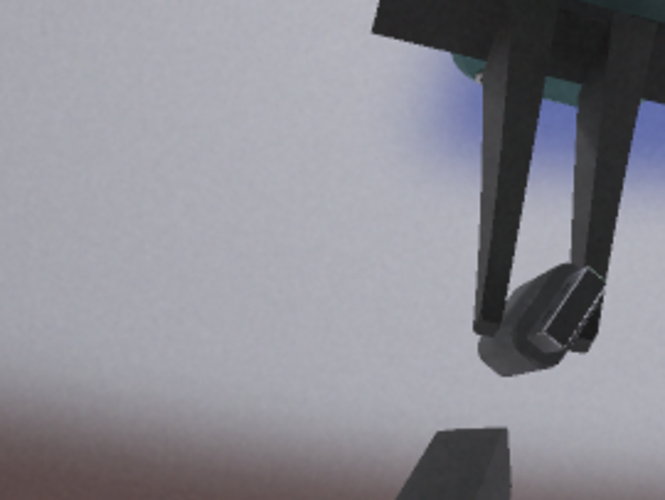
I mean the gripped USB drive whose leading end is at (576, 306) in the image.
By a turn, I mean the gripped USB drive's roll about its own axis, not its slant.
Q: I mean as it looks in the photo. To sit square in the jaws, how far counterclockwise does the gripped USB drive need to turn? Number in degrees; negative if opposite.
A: 26
